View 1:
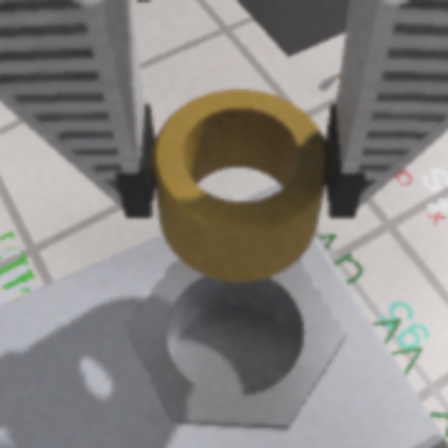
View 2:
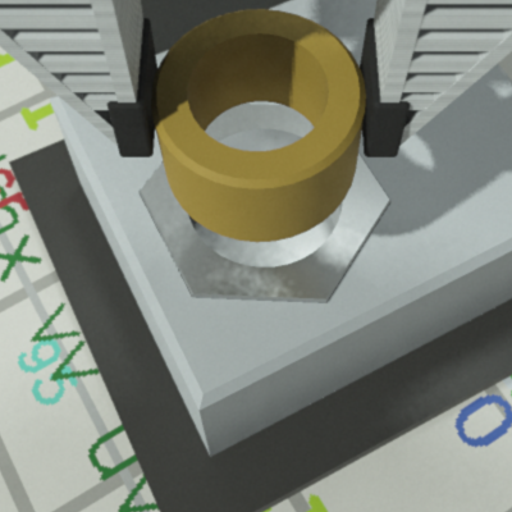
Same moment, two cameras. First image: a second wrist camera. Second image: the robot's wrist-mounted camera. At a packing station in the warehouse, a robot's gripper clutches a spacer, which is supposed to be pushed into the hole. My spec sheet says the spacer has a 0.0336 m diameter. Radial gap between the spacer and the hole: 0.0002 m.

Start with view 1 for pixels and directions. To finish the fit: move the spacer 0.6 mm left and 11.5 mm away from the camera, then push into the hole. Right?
No. That move goes the wrong way. Shift the spacer 0.6 mm left and 11.5 mm towards the camera. Then slide it straight in.
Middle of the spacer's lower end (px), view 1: [238, 210]
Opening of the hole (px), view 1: [235, 330]
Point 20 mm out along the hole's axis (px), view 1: [235, 295]
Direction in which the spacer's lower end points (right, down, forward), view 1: [-0.02, 0.53, 0.85]
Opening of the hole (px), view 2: [264, 194]
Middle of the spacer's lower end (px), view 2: [260, 154]
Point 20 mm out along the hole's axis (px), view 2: [264, 146]
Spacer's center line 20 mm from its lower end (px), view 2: [257, 90]
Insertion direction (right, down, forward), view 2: [0.01, 0.51, 0.86]
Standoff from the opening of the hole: 36.6 mm
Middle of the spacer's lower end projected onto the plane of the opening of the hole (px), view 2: [261, 243]
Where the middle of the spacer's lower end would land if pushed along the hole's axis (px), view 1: [238, 288]
